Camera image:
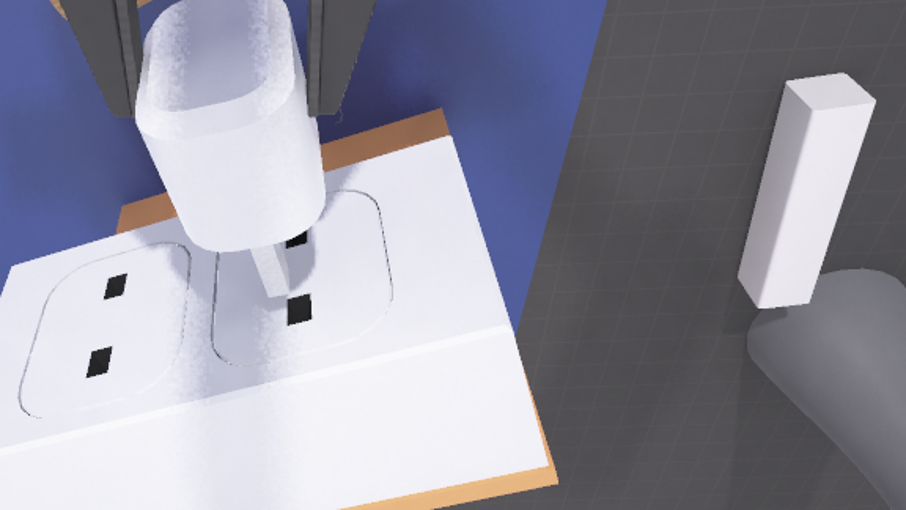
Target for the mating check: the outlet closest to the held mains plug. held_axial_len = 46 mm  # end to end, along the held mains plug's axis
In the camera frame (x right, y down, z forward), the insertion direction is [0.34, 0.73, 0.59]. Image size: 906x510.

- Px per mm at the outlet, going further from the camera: 3.2
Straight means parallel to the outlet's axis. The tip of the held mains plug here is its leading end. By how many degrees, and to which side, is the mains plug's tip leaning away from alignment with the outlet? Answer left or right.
5 degrees, left
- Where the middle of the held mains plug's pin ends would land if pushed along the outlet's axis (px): (290, 269)
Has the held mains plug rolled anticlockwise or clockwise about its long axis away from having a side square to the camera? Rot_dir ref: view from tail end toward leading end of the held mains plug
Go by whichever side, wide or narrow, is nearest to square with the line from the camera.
Clockwise
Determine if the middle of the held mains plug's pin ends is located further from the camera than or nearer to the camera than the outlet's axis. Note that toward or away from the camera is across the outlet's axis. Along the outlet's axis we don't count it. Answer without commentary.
Further
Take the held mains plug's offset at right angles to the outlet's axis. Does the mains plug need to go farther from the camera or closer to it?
Closer to the camera, by 1.0 mm.
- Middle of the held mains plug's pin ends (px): (276, 240)
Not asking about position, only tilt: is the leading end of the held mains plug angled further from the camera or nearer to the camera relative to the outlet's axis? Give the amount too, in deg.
Further, 9°
